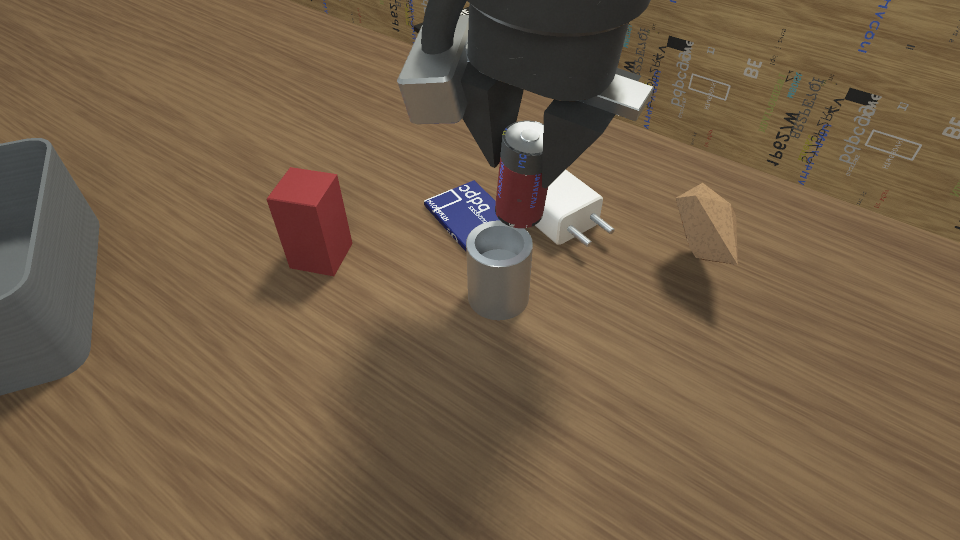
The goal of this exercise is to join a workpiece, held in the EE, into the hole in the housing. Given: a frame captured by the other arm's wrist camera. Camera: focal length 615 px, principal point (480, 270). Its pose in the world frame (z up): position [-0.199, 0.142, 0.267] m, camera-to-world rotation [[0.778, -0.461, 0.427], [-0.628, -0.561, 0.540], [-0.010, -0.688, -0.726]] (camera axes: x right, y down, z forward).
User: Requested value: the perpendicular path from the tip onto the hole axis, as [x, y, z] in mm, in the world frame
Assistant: [-17.0, -4.0, 0.0]
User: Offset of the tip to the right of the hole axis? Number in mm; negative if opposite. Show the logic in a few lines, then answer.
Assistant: Tip at (519, 211), hole at (499, 242)
Gap along the axis ≈ 10.0 mm
Pushed straight in, it lands at (518, 224)
Its miss has a component of 18.3 px right
Scale that way ≈ 1.85 px/mm
Offset = 18.3 / 1.85 = 9.9 mm
=> 9.9
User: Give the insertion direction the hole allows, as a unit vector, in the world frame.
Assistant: [0.00, 0.00, -1.00]
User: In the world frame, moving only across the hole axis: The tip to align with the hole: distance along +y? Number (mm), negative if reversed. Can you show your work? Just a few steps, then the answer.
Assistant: Move right ≈ -9.9 mm, along [0.74, -0.67, 0.00]
Move to the far side ≈ -14.4 mm, along [0.67, 0.74, 0.00]
y: -9.9 × -0.67 + -14.4 × 0.74 = -4.0 mm
=> -4.0
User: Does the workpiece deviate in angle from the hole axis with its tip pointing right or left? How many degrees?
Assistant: left, 4 degrees
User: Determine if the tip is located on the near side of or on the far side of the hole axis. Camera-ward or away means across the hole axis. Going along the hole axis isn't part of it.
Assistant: far side
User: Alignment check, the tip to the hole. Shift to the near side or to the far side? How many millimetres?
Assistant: near side, 14.4 mm
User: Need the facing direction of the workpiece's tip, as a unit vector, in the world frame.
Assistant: [0.00, 0.10, -0.99]
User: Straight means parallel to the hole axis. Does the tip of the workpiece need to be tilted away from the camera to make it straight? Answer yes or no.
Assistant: no
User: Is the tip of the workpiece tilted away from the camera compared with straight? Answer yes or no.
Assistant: yes
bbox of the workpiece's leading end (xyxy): [494, 194, 543, 228]
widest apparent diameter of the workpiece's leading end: 48 px
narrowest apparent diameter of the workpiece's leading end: 34 px
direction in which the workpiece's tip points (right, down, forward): [-0.05, 0.63, 0.78]
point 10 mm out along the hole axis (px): (499, 228)
